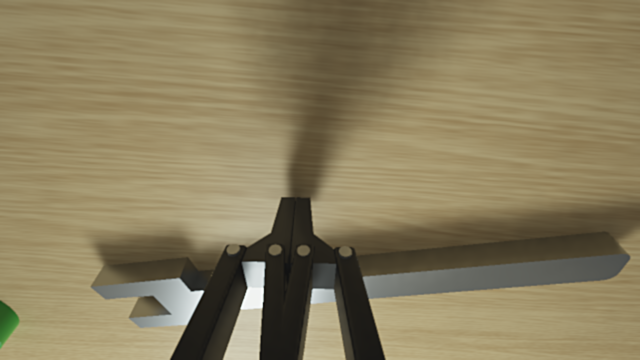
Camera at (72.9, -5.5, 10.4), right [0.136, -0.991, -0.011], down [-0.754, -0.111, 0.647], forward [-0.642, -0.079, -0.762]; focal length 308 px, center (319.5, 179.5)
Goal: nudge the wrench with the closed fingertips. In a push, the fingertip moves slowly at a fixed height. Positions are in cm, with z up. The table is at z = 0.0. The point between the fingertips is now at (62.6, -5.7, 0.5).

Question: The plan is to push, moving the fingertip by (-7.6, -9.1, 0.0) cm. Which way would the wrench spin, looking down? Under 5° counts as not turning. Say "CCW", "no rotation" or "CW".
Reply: CW

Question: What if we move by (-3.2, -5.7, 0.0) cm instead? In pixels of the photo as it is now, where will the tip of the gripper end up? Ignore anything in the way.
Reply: (396, 262)
